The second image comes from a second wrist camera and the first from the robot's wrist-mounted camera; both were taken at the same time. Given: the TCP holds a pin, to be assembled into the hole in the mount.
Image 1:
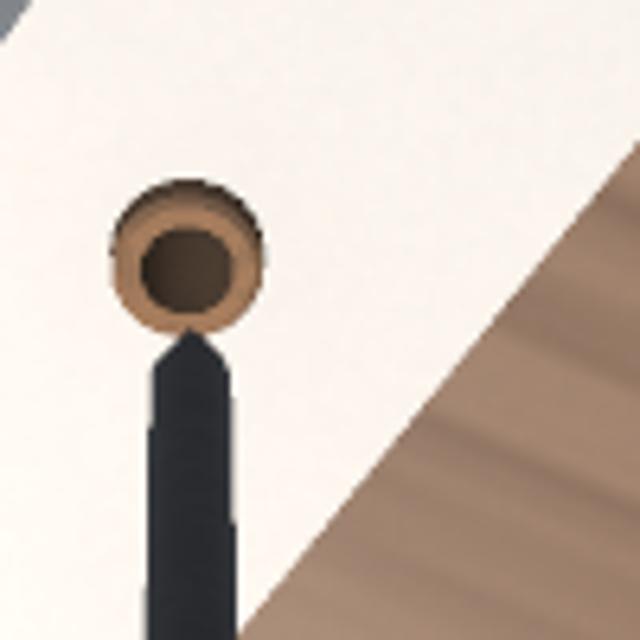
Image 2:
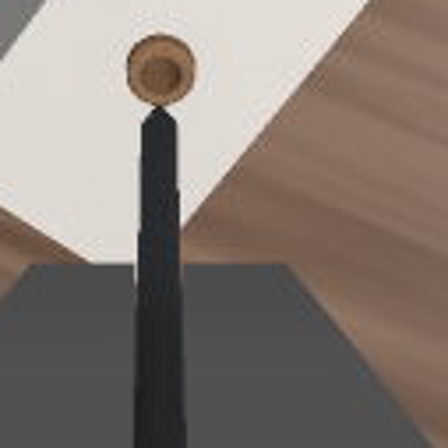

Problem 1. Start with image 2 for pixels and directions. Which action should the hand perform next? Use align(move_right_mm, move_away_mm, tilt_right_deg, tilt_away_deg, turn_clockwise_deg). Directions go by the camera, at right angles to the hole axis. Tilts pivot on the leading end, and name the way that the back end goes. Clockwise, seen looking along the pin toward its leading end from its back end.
align(0.1, 0.0, 0, 0, 0)

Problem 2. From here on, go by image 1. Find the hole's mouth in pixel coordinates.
[187, 270]

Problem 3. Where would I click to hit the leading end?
[190, 333]

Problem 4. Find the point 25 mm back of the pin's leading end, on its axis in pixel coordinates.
[191, 606]

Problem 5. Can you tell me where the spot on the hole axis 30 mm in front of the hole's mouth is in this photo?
[186, 581]

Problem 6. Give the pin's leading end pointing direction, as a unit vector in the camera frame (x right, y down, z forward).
[0.00, -0.42, 0.91]

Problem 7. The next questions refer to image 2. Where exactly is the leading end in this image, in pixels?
[159, 106]

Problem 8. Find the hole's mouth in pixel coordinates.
[160, 75]

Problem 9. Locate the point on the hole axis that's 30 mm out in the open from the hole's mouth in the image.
[161, 228]

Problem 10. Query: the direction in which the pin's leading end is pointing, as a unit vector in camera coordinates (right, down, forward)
[0.00, -0.45, 0.89]

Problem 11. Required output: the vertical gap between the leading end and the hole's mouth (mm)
6.8 mm

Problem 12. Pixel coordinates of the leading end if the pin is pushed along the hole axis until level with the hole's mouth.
[159, 75]

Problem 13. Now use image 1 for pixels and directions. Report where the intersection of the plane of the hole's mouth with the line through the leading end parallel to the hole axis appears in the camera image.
[190, 271]
